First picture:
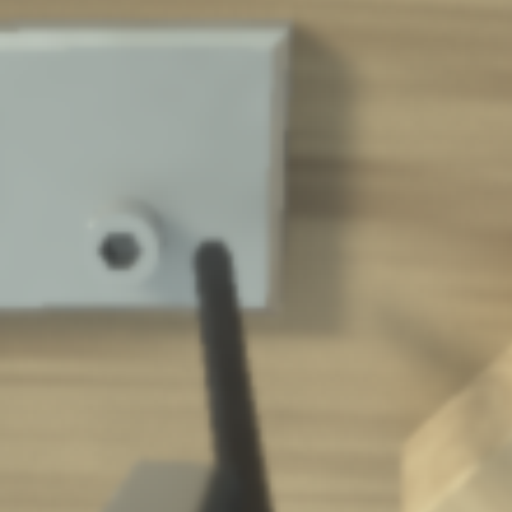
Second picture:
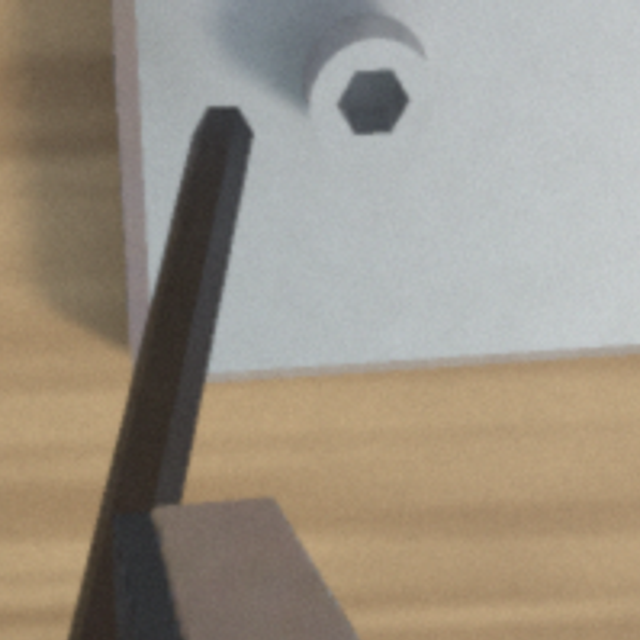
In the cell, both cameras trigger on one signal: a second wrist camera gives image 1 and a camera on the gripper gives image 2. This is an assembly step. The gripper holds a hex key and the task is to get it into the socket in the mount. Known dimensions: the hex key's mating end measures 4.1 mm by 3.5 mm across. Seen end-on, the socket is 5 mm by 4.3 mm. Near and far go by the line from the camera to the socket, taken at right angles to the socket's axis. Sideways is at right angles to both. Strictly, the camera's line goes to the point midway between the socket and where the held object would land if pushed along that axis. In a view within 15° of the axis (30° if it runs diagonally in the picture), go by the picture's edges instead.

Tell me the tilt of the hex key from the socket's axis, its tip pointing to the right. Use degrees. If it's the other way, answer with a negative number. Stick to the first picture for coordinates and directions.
-8
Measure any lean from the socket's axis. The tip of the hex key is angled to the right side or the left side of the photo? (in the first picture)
It is angled to the left side.
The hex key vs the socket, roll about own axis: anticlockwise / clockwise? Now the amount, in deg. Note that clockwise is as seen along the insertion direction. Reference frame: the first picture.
1 degree clockwise
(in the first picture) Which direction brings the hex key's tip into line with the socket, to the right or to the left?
Left
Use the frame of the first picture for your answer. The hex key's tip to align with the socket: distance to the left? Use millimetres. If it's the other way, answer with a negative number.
9.3
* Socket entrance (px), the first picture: (120, 250)
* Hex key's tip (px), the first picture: (212, 254)
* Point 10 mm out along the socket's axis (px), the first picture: (104, 287)
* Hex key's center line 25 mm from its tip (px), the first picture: (224, 352)
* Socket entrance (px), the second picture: (373, 102)
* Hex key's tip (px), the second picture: (223, 131)
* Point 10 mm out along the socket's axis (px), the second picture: (392, 158)
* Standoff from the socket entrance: 2.1 mm
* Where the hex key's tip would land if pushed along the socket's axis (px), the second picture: (221, 120)
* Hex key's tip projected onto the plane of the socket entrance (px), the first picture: (214, 247)
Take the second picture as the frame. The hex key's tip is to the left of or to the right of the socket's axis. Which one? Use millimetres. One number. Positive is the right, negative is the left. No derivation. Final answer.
-9.9
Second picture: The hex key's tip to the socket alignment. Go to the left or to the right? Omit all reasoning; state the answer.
Right
